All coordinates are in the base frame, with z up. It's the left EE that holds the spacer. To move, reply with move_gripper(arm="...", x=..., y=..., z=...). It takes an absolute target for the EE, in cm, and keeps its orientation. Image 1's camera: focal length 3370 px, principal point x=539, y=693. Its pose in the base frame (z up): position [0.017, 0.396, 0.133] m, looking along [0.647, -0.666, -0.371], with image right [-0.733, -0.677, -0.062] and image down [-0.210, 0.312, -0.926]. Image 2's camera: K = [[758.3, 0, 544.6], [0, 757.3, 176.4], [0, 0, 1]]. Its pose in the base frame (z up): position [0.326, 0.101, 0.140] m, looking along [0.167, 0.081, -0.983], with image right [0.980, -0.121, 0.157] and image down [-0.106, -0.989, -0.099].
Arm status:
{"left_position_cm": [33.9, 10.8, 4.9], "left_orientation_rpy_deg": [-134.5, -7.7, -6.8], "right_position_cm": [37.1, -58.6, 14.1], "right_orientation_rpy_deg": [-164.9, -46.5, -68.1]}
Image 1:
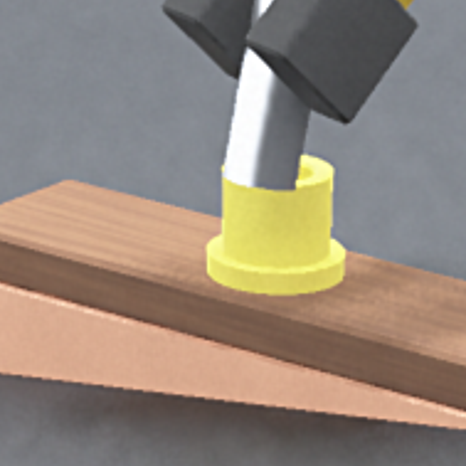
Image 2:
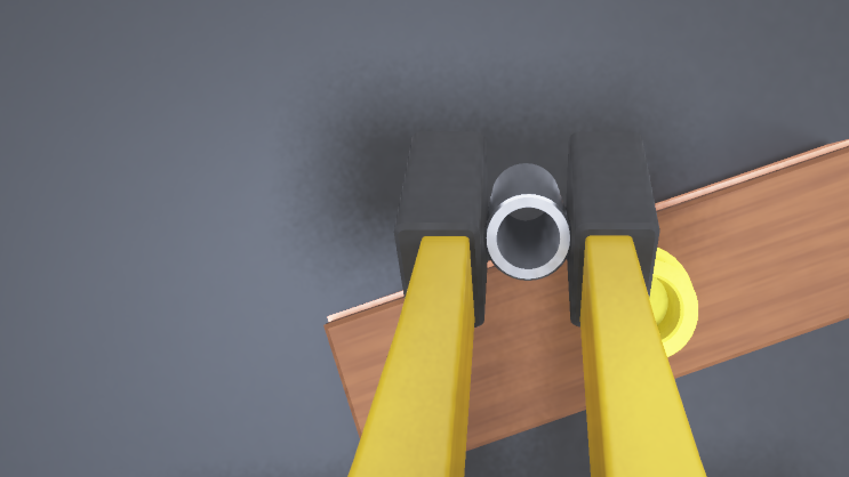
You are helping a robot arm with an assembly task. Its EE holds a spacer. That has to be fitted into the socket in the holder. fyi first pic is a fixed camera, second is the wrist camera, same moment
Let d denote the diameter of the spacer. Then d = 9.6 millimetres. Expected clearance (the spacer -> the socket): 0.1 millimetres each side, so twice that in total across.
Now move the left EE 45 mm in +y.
move_gripper(arm="left", x=33.9, y=15.3, z=4.9)
